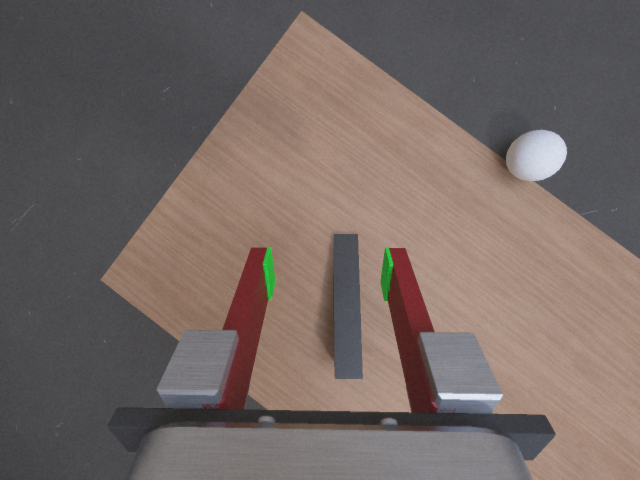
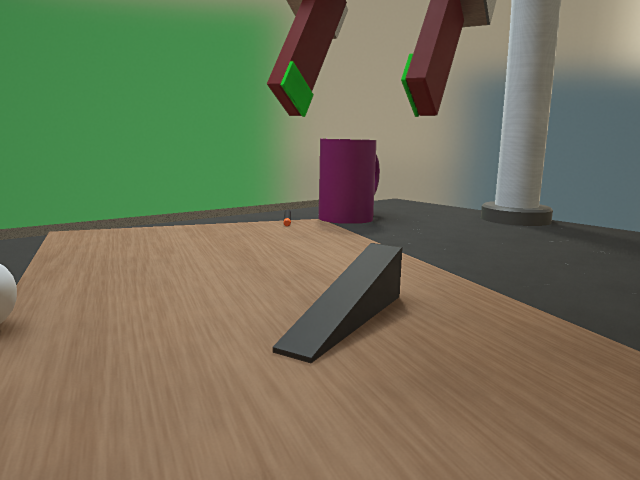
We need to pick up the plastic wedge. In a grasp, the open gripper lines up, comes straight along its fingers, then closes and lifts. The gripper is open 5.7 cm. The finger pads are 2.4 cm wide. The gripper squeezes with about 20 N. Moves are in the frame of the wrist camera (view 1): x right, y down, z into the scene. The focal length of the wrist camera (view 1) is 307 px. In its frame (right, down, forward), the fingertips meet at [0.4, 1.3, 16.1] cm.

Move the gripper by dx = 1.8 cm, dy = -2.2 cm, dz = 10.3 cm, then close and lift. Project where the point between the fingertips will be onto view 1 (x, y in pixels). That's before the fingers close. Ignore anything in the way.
[345, 229]

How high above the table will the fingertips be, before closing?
1.8 cm

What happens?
The fingers miss it, and close on air.

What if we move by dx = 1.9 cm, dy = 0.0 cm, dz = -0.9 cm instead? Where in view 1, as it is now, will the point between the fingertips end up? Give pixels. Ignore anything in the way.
[366, 266]

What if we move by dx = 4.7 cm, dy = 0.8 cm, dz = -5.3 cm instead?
[466, 301]

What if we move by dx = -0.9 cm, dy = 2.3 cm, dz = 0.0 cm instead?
[309, 308]

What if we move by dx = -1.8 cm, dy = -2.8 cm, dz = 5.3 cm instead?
[300, 217]

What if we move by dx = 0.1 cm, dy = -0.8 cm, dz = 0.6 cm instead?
[328, 249]

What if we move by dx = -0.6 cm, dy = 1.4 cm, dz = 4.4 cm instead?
[317, 280]

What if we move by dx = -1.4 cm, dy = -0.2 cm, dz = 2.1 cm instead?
[303, 258]

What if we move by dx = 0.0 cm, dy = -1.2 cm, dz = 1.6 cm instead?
[327, 242]
